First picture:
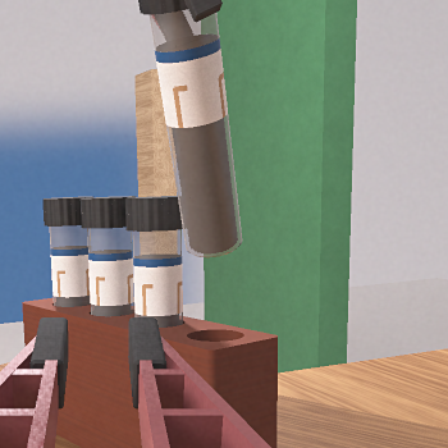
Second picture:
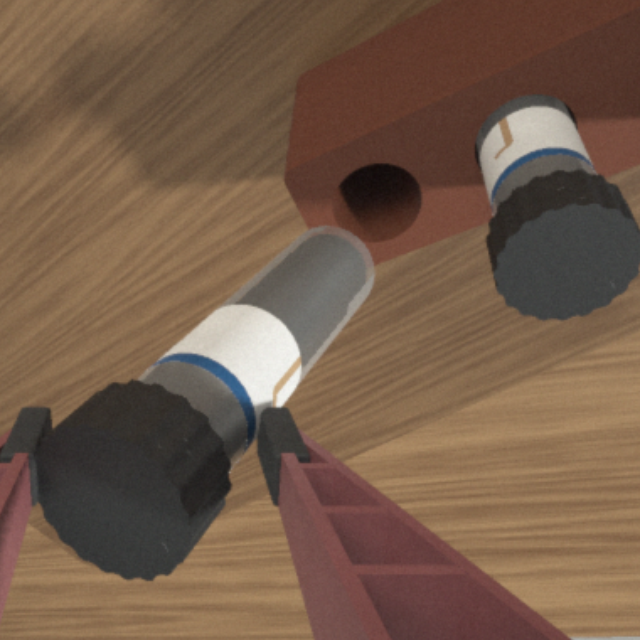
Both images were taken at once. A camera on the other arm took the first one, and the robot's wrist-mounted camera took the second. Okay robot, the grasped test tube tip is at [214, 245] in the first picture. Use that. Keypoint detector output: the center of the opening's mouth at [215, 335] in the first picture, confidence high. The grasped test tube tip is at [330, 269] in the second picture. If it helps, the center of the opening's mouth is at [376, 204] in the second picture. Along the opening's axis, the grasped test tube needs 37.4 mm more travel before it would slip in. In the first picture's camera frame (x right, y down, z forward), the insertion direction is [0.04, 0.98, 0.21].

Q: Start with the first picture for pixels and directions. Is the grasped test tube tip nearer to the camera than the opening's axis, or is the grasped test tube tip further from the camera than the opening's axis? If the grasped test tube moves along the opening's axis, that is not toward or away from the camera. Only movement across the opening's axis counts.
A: Nearer

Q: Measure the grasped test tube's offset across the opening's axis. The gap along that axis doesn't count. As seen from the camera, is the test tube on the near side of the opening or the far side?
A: near

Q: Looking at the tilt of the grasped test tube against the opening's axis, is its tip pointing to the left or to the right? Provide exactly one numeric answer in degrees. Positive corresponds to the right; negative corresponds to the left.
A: 6

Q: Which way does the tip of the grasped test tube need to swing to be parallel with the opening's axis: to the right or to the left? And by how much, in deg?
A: 6° left

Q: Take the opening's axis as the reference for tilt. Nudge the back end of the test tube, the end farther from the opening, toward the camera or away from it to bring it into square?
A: Away from it

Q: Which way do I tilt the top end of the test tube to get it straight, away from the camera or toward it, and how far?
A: Away from the camera, 20 degrees
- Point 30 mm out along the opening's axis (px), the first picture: [214, 261]
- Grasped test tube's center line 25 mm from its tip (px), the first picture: [205, 183]
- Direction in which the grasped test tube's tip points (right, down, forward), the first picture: [0.20, 0.84, 0.51]
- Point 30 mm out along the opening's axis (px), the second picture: [378, 265]
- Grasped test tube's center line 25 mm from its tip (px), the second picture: [292, 309]
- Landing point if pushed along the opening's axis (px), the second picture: [333, 192]
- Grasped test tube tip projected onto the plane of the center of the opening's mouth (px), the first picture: [215, 341]
